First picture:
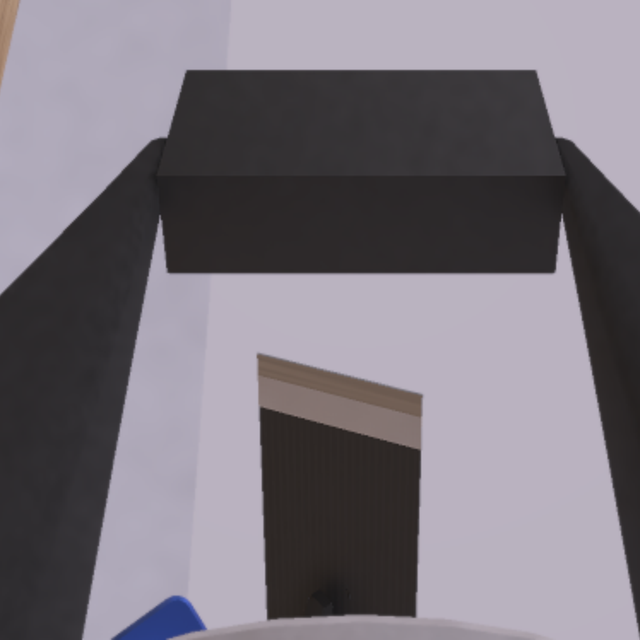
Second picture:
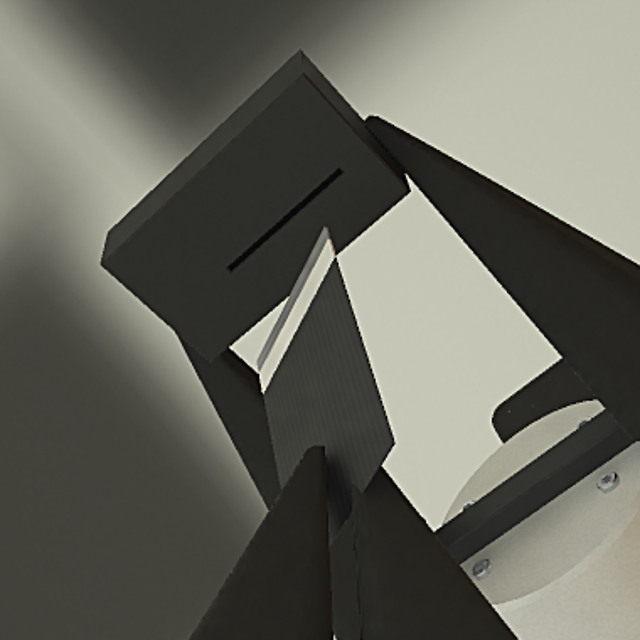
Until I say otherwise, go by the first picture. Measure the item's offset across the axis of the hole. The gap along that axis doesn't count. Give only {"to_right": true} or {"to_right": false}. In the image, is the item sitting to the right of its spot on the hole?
{"to_right": true}
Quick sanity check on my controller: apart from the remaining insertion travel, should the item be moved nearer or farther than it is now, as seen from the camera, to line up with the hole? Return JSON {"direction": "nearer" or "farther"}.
{"direction": "farther"}
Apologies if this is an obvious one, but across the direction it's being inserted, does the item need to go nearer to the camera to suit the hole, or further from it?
further
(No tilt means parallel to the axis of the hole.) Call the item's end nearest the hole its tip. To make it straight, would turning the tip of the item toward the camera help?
Yes
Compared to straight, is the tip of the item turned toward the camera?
No
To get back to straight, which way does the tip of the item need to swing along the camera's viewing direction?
Toward the camera
